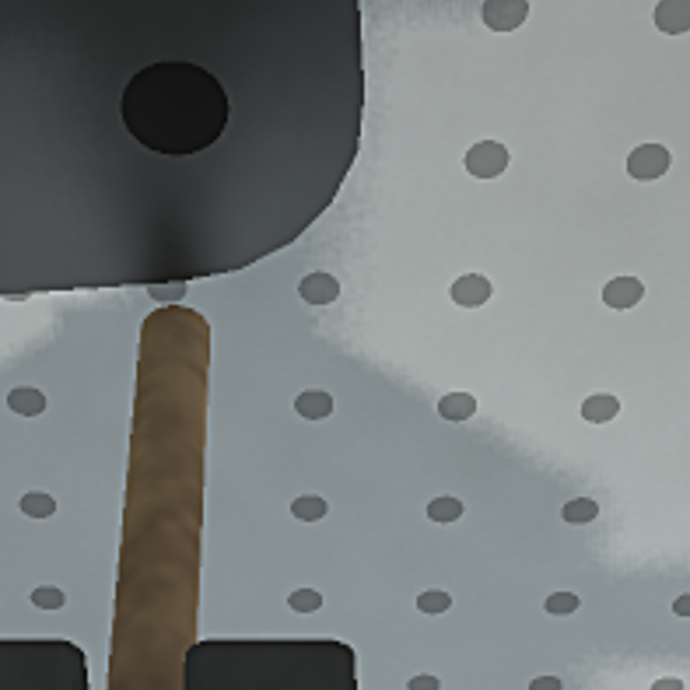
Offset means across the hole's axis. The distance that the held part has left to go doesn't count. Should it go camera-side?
Yes.
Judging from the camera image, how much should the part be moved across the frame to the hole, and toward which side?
1.0 mm toward the left
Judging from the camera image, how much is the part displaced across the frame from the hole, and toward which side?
1.0 mm toward the right
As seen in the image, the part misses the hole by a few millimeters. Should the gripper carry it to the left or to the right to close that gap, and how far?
To the left, 1.0 mm
